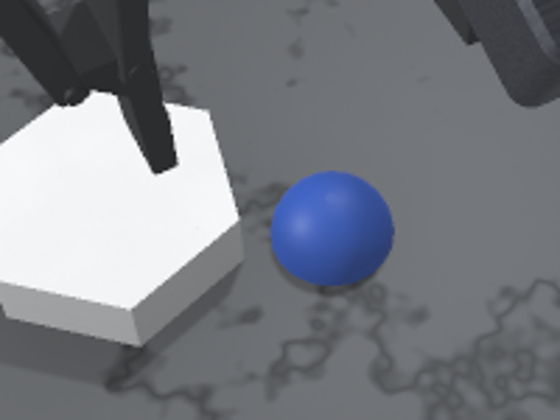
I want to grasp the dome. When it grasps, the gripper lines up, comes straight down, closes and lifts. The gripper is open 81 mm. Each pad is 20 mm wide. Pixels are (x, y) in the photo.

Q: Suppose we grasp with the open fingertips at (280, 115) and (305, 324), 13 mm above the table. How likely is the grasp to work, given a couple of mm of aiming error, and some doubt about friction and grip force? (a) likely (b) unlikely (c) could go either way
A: b
